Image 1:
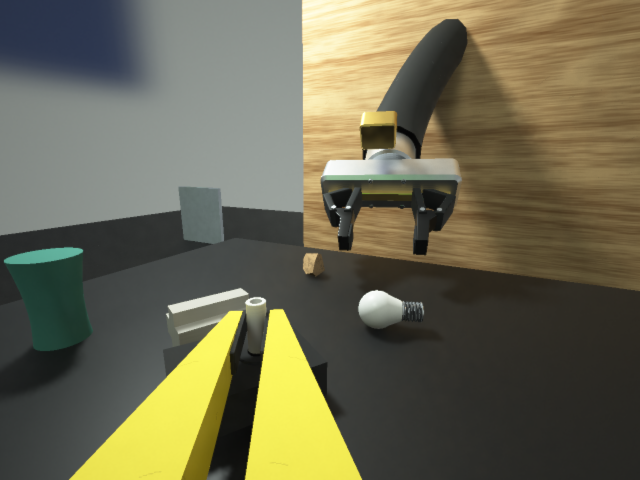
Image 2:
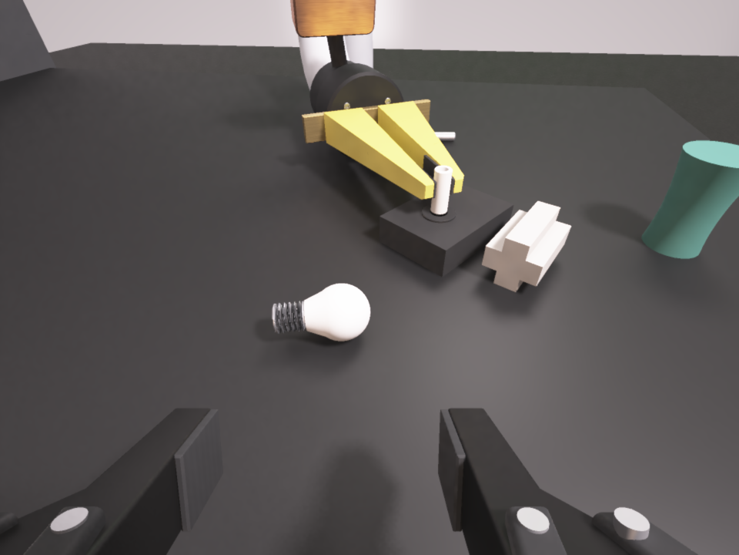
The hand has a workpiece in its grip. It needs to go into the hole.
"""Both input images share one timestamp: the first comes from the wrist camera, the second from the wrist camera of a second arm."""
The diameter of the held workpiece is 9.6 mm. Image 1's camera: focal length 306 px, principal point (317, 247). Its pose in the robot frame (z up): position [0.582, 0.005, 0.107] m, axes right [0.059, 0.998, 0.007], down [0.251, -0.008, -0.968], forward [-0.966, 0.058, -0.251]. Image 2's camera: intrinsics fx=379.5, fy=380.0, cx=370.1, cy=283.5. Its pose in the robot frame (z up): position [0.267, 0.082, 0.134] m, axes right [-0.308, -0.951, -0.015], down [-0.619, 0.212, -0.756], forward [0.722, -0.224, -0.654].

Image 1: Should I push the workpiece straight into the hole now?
Yes. It's lined up and straight, so guide it straight in.
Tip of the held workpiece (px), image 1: (258, 348)
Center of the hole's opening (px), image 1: (258, 350)
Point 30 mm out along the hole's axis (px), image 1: (255, 294)
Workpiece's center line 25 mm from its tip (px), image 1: (255, 302)
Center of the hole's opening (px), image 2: (438, 211)
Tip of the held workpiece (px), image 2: (438, 210)
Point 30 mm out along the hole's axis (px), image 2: (444, 163)
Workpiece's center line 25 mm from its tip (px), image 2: (443, 169)
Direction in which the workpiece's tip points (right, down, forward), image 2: [0.01, 0.76, 0.65]
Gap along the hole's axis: 1.2 mm
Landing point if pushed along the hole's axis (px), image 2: (438, 211)
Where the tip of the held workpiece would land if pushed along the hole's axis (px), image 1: (258, 350)
